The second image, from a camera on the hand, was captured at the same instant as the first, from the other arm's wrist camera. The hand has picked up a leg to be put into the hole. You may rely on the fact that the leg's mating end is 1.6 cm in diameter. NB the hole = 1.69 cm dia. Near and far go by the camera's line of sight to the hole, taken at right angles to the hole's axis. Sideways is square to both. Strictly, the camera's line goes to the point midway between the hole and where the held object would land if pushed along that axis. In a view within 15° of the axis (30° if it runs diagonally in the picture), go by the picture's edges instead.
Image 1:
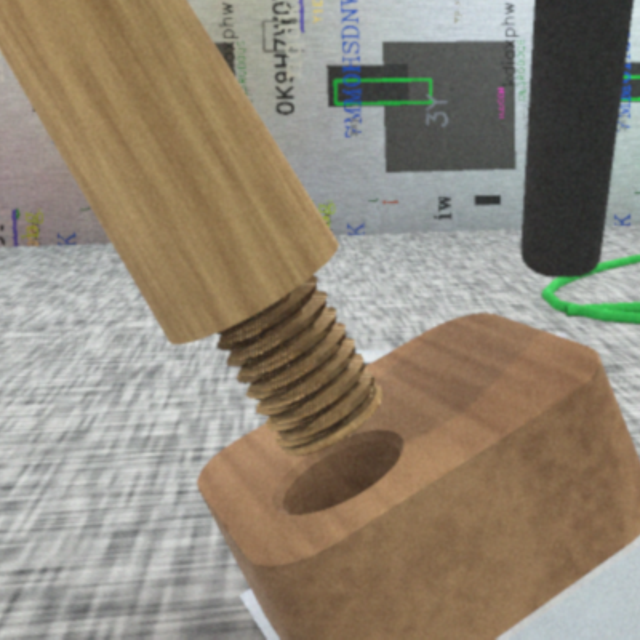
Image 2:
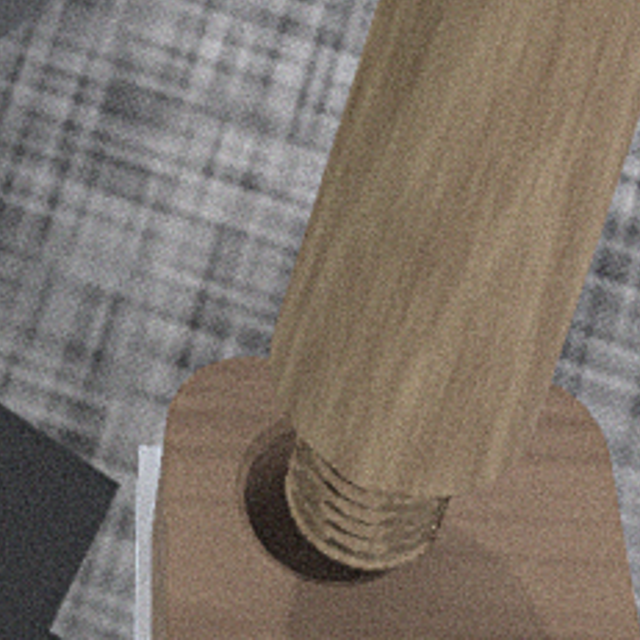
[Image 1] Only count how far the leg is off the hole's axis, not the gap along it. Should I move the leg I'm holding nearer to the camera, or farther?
I should move it nearer.
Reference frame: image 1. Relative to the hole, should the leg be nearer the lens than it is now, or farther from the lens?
Nearer
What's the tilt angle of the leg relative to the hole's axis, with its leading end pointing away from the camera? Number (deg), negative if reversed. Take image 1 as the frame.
-2
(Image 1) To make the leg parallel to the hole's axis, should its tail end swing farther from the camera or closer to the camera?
Closer
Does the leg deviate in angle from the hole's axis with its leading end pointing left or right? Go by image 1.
Right
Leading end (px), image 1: [334, 422]
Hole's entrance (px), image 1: [338, 470]
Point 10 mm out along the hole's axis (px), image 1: [307, 406]
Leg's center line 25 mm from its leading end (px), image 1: [239, 265]
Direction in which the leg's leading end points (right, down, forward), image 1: [0.46, 0.85, 0.25]
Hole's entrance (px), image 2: [327, 497]
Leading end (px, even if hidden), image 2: [362, 500]
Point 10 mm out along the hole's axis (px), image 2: [339, 449]
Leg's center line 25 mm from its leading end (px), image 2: [410, 351]
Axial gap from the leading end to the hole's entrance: 5.1 mm
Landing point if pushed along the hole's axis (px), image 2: [355, 524]
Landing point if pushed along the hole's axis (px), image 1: [349, 454]
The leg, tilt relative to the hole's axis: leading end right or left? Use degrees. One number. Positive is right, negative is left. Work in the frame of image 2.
-1
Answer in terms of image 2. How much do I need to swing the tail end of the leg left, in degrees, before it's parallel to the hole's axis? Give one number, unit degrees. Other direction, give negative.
1
